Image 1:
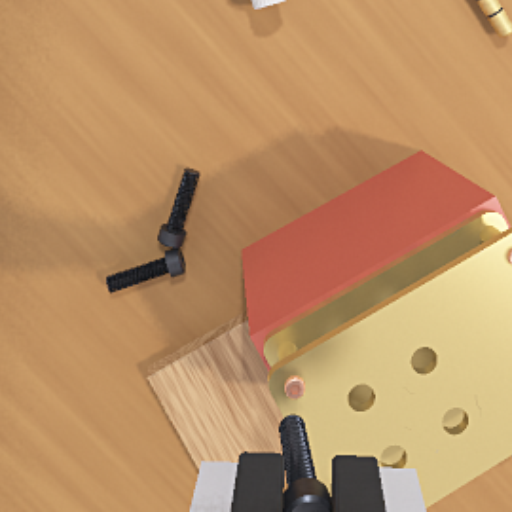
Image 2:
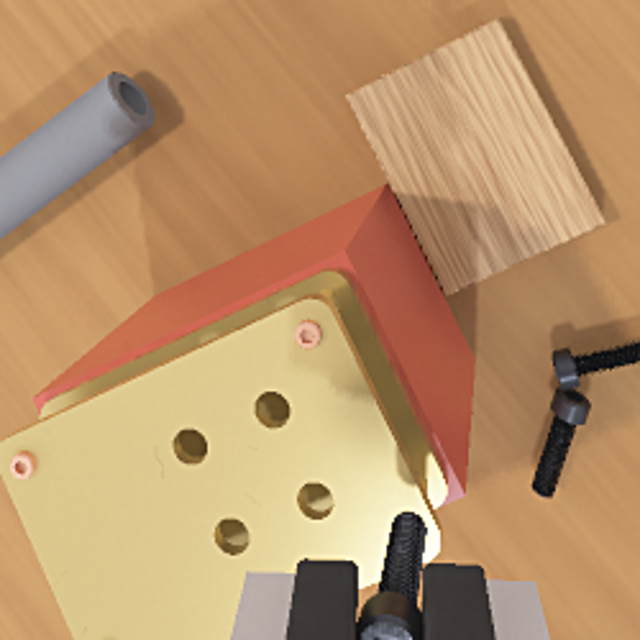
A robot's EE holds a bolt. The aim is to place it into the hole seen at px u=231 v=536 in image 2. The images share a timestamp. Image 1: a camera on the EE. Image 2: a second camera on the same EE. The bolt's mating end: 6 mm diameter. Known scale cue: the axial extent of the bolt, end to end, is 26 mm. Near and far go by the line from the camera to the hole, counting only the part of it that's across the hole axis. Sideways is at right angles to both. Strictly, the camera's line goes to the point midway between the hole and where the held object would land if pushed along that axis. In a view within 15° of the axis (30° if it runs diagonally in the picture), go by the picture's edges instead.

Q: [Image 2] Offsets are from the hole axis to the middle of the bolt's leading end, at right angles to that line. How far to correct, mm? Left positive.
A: 27.5 mm

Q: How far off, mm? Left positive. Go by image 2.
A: -27.5 mm

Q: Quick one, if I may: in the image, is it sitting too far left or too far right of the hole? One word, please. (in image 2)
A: right

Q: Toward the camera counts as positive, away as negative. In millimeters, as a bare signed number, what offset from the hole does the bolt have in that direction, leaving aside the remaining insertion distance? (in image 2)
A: 19.0

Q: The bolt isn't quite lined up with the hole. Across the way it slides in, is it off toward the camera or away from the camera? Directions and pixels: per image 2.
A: toward

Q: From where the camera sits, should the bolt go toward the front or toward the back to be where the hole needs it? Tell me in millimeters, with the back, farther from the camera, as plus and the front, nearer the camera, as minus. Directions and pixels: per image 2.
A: +19.0 mm
